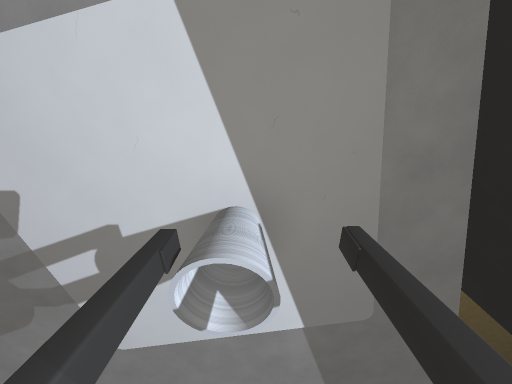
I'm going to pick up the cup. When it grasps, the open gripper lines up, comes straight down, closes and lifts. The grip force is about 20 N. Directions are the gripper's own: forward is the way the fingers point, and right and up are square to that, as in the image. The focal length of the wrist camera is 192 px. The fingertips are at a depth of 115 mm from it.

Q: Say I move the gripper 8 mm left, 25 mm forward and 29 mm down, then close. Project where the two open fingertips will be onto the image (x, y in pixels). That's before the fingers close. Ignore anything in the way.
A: (187, 249) and (311, 248)

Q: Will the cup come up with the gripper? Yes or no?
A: Yes

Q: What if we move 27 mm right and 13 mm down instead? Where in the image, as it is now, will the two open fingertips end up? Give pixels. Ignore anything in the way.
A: (225, 255) and (380, 253)

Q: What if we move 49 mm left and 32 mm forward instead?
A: (130, 213) and (257, 211)

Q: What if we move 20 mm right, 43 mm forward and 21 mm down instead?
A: (225, 227) and (339, 225)
